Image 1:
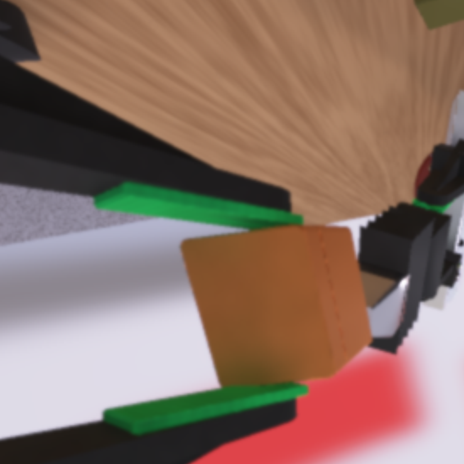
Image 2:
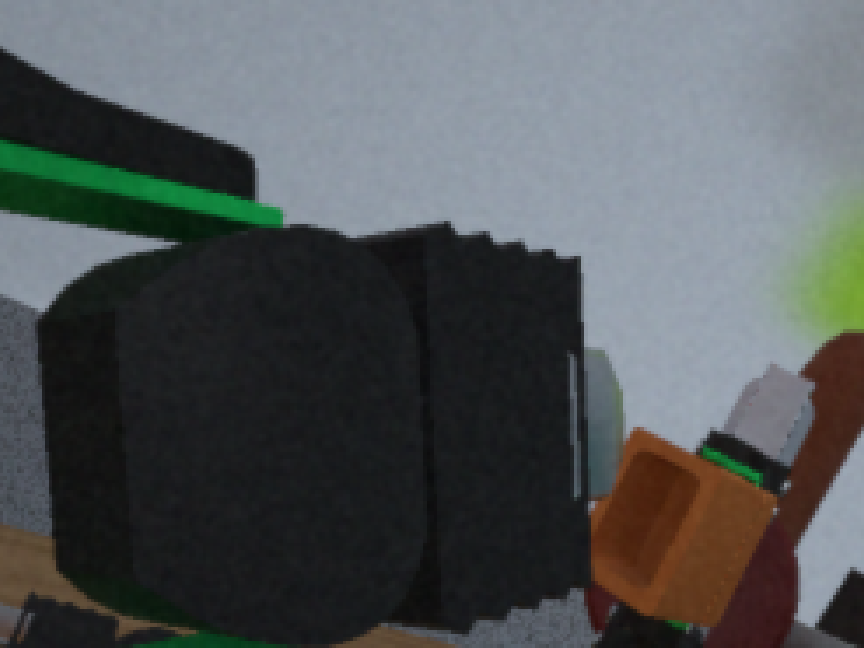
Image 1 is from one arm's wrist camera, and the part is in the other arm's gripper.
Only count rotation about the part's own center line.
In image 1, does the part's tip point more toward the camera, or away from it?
Toward
